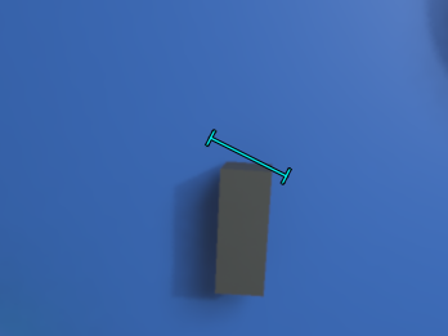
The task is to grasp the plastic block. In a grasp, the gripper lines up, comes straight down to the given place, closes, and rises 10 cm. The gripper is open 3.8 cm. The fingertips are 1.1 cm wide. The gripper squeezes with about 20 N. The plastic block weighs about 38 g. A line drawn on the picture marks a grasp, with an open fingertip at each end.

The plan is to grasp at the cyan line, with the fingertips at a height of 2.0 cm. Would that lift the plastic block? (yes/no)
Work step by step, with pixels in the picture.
Open fingertips: [210, 138] and [286, 176]
Way in: clear.
The fingers overlap it by 1.3 cm from their tips.
They meet a corner or a slope.
That's too steep for friction to hold.
Answer: no
